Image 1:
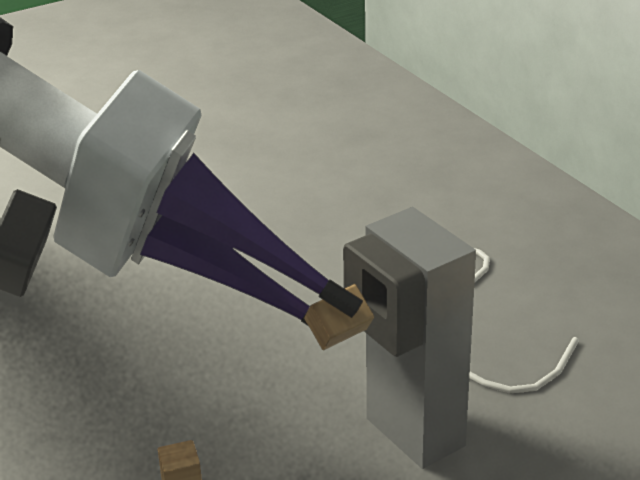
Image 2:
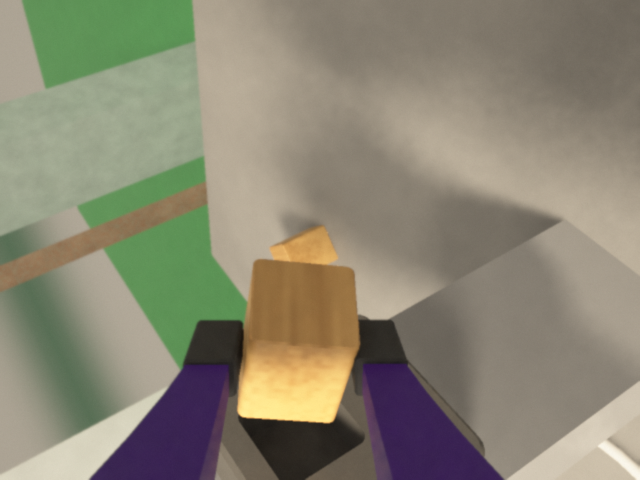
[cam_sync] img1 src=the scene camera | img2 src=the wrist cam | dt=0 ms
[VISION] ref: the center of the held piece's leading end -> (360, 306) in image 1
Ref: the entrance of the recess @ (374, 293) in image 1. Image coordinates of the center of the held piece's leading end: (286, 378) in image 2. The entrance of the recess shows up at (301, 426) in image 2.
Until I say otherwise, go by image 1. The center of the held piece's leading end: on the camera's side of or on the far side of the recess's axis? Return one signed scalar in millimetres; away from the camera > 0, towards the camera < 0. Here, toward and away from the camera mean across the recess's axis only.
-4.3
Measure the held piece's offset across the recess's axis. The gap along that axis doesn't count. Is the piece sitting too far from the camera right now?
No
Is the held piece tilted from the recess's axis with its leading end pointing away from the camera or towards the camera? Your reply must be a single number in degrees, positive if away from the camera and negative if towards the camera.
-8
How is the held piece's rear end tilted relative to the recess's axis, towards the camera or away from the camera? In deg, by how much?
Away, 8 deg
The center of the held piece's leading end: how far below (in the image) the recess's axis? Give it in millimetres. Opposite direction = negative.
+3.7
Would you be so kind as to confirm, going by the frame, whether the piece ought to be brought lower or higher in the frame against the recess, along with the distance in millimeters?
Higher, 3.7 mm
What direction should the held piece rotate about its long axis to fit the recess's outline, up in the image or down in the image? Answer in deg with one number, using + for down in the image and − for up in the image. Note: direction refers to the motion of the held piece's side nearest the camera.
-33
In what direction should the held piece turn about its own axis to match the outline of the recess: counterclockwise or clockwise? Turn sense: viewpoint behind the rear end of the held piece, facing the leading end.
Counterclockwise
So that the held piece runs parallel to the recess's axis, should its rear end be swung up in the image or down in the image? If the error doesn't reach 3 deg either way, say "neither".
neither
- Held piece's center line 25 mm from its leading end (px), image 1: (321, 325)
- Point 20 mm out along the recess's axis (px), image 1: (345, 306)
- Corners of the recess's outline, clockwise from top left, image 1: (361, 267), (387, 286), (386, 320), (362, 300)
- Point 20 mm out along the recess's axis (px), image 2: (301, 379)
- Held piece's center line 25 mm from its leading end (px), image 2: (302, 311)
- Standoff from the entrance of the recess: 13.4 mm
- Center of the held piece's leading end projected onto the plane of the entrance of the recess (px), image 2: (287, 409)
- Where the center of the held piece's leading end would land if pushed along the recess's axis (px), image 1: (380, 298)
